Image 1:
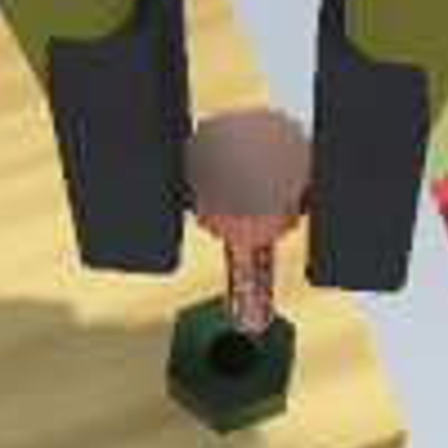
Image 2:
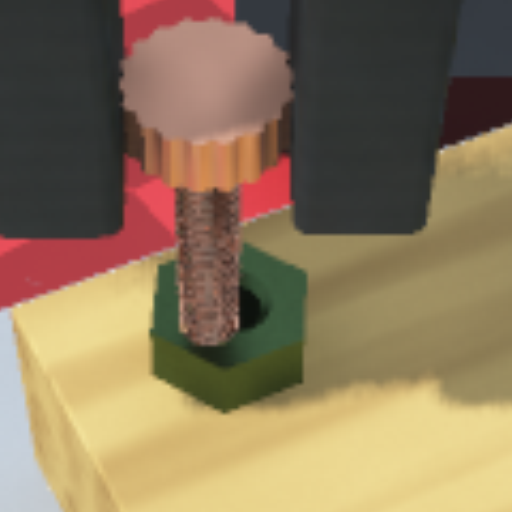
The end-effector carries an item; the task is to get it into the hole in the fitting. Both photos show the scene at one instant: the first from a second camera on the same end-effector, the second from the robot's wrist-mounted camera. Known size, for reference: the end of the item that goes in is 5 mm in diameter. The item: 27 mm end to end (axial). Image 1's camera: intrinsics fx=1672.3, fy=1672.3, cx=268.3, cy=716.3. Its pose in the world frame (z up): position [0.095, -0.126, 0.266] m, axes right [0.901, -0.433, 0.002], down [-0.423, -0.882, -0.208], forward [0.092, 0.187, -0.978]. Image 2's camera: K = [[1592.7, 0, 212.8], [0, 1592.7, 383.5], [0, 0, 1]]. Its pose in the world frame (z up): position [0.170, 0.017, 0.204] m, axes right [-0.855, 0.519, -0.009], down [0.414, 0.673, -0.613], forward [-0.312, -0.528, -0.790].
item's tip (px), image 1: [250, 312]
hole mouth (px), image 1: [231, 350]
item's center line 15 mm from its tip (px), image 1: [249, 234]
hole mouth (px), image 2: [229, 301]
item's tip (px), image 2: [209, 323]
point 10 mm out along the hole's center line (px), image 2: [229, 218]
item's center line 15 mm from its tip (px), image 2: [207, 200]
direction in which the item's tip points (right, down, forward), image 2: [0.00, 0.57, 0.82]
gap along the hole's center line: 2 mm
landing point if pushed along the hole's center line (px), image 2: [209, 336]
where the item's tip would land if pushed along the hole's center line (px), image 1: [250, 319]
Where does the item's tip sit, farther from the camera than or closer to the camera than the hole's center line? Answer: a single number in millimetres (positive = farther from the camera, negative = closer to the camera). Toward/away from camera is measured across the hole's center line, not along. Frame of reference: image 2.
-4
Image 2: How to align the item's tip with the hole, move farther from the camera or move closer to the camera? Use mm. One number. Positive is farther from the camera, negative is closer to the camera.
4
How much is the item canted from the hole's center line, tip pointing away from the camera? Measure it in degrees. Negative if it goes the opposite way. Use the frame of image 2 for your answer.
3
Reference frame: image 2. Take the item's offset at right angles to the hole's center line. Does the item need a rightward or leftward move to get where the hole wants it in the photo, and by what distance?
Rightward, 2 mm
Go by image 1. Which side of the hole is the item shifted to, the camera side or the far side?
The far side, 3 mm.
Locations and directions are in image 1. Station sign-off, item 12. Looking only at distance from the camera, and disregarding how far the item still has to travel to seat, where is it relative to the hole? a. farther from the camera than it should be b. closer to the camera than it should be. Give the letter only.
a
